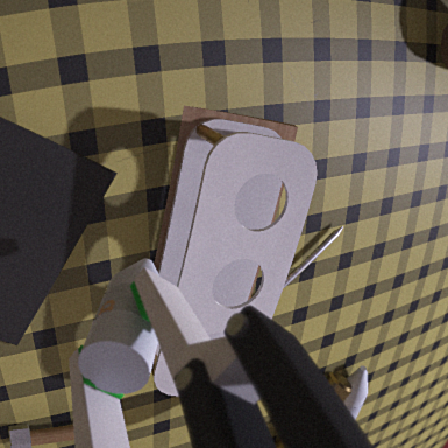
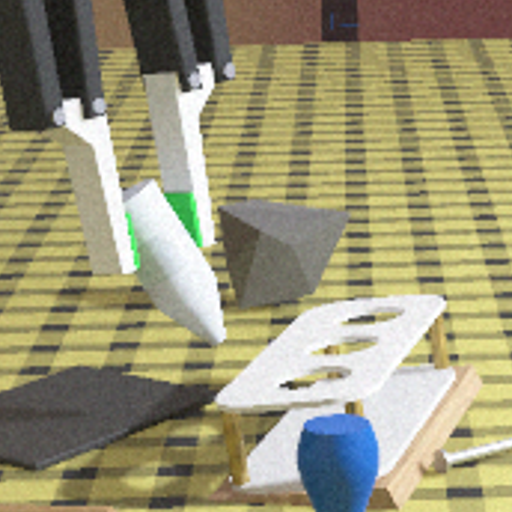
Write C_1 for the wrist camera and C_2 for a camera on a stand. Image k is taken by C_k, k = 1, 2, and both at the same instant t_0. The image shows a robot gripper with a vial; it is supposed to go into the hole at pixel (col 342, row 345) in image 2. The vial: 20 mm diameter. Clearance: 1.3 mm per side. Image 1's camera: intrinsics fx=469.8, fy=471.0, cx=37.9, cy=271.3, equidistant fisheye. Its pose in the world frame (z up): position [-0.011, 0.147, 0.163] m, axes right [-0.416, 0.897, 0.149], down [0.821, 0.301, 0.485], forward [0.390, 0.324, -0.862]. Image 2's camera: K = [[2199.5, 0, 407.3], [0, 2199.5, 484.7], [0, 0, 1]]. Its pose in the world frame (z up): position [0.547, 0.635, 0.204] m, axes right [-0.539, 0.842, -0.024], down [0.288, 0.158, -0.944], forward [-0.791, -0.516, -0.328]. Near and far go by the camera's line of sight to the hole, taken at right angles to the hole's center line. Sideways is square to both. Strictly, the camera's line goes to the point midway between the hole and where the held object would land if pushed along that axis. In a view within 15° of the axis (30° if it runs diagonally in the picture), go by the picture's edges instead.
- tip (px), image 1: [146, 264]
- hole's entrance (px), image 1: [238, 284]
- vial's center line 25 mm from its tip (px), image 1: [133, 307]
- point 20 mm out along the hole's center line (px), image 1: [259, 312]
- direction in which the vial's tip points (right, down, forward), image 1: [0.34, -0.55, 0.76]
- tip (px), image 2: [218, 341]
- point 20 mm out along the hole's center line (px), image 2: [332, 280]
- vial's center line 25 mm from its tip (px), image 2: [174, 273]
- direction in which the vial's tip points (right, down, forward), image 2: [0.51, 0.80, 0.32]
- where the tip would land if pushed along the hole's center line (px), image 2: [220, 350]
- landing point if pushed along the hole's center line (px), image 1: [144, 260]
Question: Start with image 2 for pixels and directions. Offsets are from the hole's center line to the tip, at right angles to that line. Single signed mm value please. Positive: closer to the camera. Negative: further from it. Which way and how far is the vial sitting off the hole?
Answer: -20
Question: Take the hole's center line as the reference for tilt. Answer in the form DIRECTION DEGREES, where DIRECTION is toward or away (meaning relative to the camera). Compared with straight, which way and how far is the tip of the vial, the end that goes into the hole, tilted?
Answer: away 2
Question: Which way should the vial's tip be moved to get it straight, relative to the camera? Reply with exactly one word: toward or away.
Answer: toward
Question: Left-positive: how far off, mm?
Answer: 37 mm
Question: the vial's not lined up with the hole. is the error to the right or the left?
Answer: to the left
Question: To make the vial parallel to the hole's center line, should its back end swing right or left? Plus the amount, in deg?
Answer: 23 degrees right
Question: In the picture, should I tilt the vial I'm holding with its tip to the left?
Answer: Yes
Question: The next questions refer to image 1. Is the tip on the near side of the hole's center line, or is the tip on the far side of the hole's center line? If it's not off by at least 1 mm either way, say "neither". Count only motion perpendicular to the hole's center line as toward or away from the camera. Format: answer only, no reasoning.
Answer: near side
